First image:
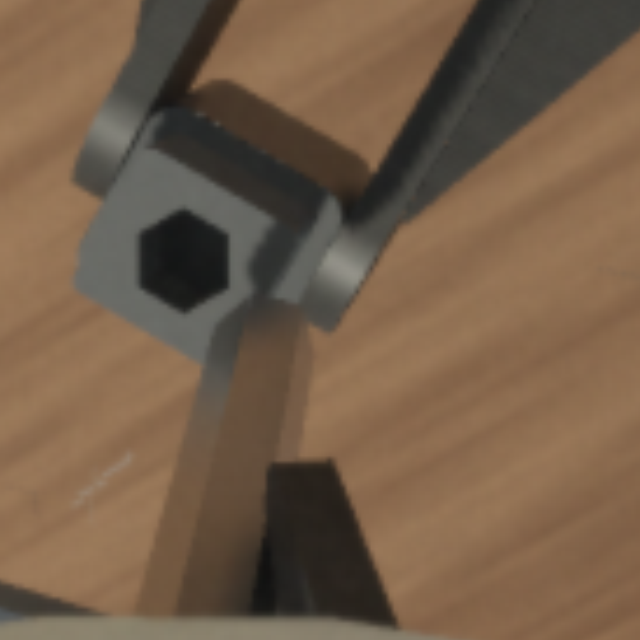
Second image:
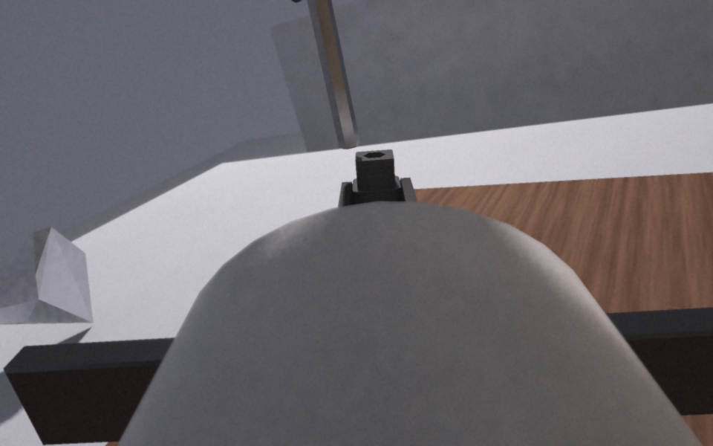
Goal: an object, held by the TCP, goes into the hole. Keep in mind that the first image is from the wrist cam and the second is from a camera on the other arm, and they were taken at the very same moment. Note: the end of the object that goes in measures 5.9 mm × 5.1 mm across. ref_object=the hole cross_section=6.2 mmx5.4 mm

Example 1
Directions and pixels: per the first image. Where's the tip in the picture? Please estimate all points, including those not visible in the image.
(264, 339)

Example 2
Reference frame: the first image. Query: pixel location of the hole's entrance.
(183, 260)

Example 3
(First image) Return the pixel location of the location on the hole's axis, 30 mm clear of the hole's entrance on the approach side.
(74, 358)

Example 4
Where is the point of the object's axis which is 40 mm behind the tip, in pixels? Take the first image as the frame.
(216, 562)

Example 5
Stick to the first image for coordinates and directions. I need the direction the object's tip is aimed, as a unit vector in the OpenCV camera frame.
[0.17, -0.36, 0.92]

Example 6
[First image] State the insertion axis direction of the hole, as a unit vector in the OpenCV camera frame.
[0.27, -0.29, 0.92]

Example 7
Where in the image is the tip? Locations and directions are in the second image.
(350, 146)

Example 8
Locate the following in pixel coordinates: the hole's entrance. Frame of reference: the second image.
(374, 155)

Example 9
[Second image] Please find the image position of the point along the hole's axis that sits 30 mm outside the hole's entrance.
(366, 37)

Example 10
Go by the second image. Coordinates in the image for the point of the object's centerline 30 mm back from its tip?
(325, 30)

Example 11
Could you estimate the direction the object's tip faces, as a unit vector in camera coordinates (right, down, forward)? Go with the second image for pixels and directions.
[0.20, 0.90, 0.38]

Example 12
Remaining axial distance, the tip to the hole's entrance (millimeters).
2.6 mm

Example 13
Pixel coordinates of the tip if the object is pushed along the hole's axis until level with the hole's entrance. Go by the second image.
(350, 155)

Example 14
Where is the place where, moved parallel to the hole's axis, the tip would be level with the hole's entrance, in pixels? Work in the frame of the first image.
(271, 331)

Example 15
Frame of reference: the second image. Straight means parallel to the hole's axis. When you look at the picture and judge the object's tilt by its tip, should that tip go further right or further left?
The tip should go further left.

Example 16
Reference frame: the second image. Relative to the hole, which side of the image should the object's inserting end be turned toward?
Left

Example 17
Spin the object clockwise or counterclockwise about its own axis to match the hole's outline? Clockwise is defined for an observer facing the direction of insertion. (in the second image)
Clockwise

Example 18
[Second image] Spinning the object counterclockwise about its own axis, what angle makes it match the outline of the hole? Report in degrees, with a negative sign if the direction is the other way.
-12

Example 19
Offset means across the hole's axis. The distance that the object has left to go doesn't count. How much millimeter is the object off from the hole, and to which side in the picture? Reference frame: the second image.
6.4 mm to the left

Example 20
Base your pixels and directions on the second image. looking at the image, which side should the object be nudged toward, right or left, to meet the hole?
right

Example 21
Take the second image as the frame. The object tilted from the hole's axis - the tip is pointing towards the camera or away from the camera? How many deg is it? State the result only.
Towards, 1°

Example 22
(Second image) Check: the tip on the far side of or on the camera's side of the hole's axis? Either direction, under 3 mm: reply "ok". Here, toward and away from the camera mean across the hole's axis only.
ok

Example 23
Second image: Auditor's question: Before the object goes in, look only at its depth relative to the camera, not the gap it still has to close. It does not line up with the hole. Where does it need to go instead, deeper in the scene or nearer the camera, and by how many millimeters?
Nearer the camera, 1.1 mm
